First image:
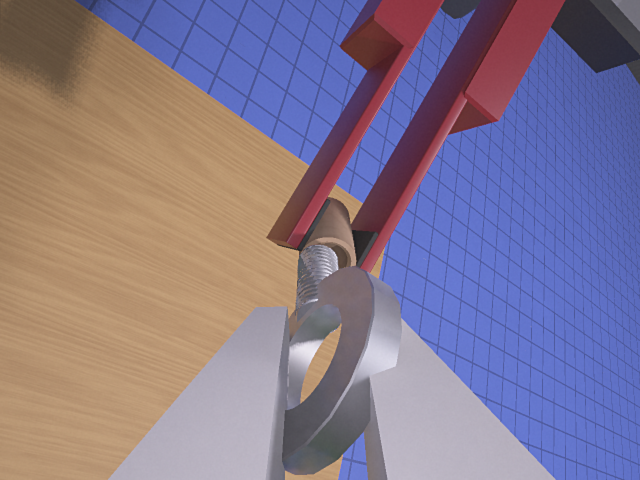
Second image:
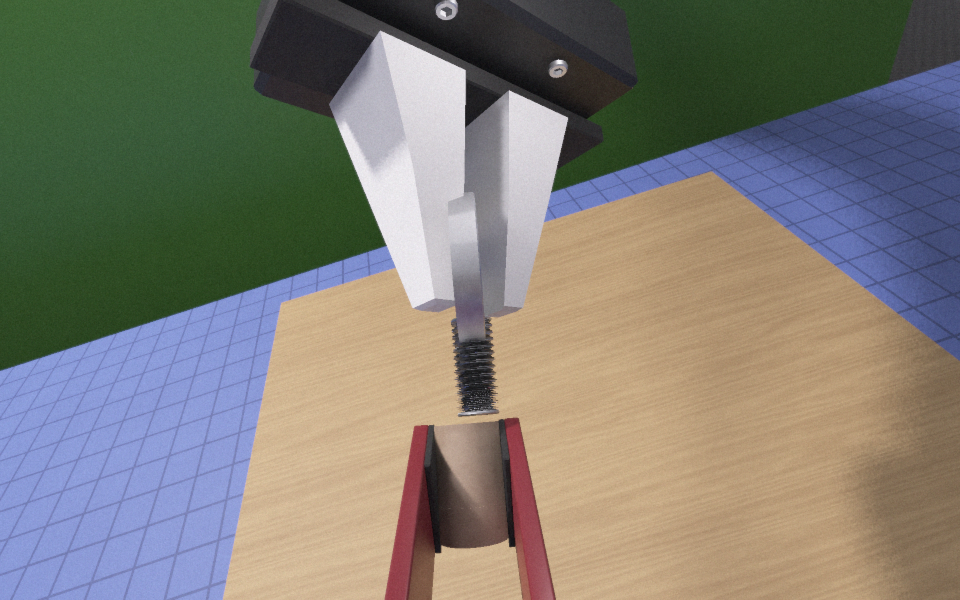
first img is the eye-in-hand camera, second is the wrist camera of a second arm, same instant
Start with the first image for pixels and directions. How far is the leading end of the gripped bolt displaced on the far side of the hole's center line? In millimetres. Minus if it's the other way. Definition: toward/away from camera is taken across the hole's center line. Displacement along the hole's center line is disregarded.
-1.6
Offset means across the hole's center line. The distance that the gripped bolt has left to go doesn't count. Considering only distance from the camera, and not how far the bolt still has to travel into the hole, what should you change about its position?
Move it farther from the camera
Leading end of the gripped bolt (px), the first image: (317, 260)
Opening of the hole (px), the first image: (327, 262)
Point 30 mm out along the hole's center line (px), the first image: (331, 344)
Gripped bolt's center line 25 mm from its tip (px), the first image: (319, 327)
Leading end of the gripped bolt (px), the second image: (478, 415)
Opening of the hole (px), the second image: (466, 423)
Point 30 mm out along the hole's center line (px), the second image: (457, 294)
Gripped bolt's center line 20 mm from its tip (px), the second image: (471, 328)
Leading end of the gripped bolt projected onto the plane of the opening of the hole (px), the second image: (479, 422)
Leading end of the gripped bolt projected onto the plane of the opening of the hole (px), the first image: (317, 257)
